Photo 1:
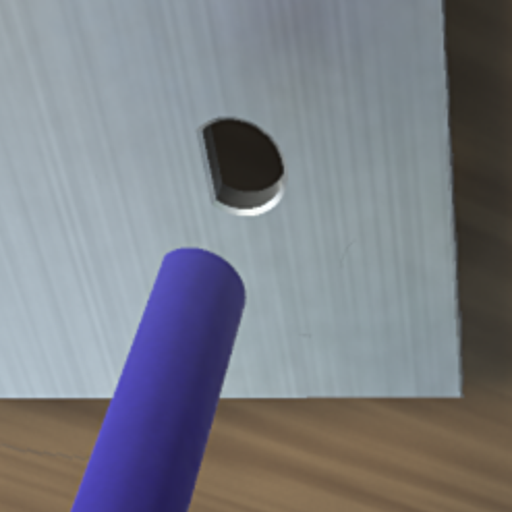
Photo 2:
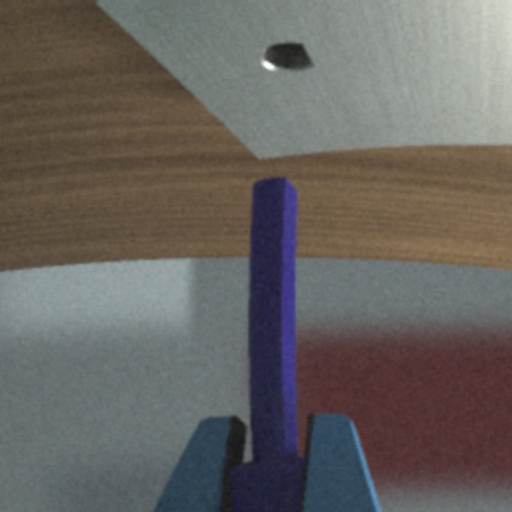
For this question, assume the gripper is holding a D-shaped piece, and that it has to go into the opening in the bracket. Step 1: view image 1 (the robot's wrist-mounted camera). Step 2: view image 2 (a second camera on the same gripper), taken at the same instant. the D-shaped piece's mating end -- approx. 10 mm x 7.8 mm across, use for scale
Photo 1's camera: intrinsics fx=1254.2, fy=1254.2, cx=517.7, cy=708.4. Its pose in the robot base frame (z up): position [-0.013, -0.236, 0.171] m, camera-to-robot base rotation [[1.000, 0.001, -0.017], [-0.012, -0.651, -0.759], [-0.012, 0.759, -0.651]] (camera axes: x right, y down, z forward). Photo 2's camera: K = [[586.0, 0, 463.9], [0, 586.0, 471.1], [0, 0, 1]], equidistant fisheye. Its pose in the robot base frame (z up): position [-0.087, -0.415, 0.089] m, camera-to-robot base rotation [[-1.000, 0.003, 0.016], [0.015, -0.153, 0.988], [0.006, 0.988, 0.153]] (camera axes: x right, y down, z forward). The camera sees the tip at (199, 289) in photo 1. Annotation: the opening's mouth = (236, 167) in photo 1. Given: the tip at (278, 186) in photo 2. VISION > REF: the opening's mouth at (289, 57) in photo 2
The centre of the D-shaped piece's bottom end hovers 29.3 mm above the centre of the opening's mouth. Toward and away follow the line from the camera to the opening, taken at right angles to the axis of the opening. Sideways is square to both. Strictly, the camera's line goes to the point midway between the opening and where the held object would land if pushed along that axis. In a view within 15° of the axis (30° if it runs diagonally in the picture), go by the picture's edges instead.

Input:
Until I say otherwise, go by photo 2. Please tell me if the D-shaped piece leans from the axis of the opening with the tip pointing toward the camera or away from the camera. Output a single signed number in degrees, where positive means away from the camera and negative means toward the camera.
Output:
1
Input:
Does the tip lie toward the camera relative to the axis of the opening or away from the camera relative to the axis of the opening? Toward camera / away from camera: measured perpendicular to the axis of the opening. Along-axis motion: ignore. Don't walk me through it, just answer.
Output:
away
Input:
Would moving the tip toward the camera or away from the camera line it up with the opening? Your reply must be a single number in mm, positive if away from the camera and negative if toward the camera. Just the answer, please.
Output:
-1.1
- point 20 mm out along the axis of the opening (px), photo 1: (208, 252)
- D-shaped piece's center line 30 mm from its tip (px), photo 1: (140, 471)
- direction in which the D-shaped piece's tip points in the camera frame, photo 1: [0.02, -0.77, 0.64]
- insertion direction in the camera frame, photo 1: [0.01, -0.76, 0.65]
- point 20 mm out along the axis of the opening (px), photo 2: (282, 141)
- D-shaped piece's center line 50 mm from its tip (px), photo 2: (277, 442)
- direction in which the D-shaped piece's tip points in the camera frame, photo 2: [-0.01, -0.99, -0.13]
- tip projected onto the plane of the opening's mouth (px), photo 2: (287, 60)
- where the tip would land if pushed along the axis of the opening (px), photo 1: (241, 160)
